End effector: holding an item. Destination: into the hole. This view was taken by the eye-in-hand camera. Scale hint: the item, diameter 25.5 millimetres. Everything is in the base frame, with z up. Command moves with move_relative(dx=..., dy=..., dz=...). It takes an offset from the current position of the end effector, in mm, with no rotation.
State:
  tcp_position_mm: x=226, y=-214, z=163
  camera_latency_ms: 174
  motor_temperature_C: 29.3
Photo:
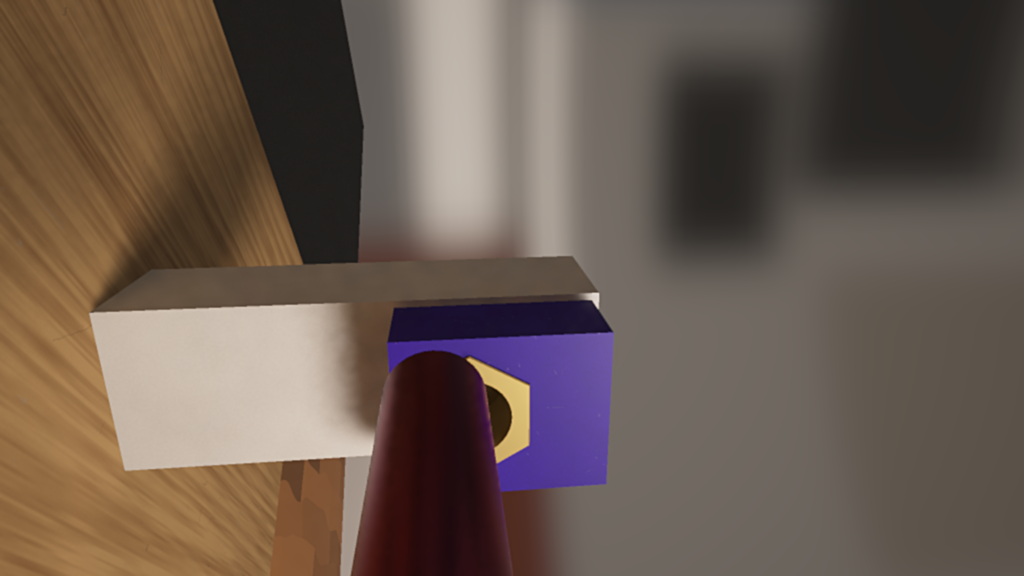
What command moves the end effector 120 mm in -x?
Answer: move_relative(dx=-120, dy=0, dz=0)

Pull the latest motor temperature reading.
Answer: 29.3 C
